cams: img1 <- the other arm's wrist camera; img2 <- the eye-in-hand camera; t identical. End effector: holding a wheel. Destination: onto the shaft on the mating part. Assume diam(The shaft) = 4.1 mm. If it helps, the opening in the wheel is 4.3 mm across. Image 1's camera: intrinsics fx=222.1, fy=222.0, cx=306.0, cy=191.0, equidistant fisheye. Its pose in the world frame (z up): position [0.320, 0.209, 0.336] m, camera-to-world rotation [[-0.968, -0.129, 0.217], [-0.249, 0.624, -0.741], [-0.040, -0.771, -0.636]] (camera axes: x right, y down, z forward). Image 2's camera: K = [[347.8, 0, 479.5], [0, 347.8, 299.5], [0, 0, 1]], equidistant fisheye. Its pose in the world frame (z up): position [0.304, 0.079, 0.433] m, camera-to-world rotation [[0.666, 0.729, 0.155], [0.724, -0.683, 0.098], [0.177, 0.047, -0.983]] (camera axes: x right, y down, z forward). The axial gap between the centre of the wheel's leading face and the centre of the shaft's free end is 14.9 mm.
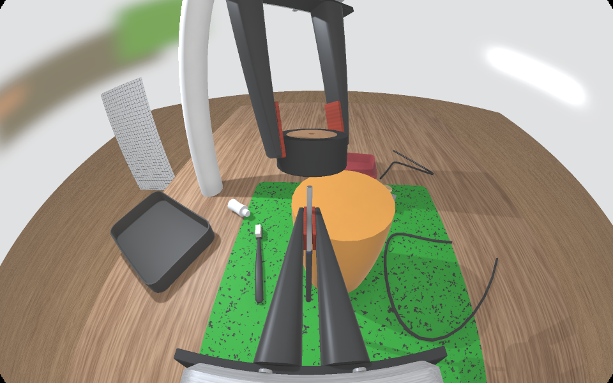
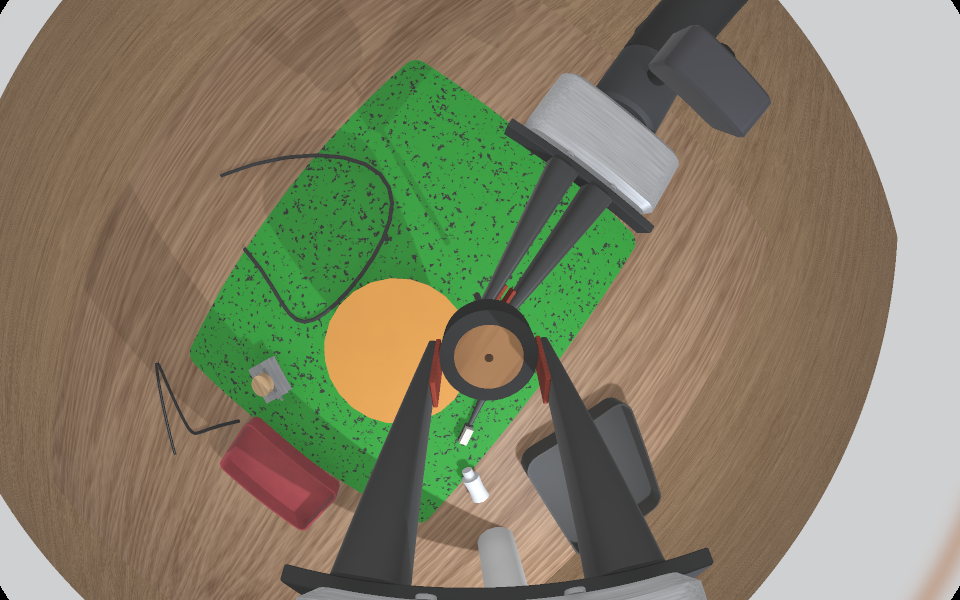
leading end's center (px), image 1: (311, 165)
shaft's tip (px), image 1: (309, 186)
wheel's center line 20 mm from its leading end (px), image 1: (311, 136)
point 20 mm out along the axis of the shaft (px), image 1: (309, 160)
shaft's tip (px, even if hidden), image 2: (490, 331)
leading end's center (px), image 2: (487, 341)
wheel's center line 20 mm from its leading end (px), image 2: (488, 356)
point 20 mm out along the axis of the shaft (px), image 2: (494, 340)
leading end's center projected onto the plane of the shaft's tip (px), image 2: (485, 334)
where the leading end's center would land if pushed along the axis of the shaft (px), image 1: (311, 184)

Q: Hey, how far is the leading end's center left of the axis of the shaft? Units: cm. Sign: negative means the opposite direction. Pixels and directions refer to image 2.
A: 0.34

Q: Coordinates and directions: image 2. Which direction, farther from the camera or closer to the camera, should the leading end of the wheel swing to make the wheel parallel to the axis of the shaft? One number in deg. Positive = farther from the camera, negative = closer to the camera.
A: 4

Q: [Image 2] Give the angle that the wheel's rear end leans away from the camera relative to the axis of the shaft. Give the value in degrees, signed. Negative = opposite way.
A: 4
